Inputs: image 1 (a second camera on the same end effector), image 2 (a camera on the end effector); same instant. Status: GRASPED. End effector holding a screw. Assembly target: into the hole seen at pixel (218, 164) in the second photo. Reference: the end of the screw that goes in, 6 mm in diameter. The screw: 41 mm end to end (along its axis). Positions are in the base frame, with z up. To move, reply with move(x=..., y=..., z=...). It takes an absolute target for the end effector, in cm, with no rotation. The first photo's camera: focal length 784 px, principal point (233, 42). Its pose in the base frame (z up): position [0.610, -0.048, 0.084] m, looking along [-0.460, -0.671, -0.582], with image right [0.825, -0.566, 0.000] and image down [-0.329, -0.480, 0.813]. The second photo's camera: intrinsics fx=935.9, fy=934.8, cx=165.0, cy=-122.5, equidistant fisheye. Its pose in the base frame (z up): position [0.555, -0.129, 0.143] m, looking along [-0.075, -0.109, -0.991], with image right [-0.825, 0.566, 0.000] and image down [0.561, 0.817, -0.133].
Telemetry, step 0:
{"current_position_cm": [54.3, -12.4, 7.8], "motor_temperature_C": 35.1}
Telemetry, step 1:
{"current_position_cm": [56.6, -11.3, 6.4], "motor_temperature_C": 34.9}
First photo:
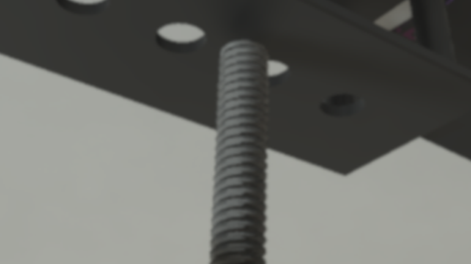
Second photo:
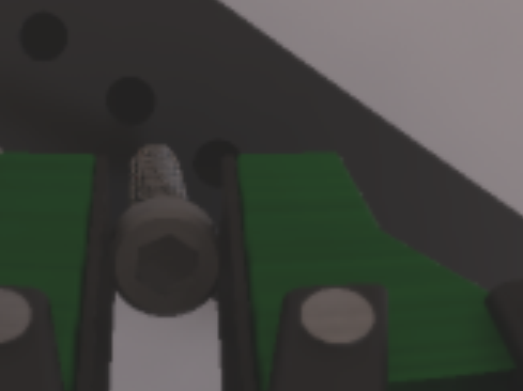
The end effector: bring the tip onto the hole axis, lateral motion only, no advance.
move(x=56.0, y=-10.9, z=6.4)

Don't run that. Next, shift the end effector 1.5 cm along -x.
move(x=55.1, y=-11.3, z=6.4)
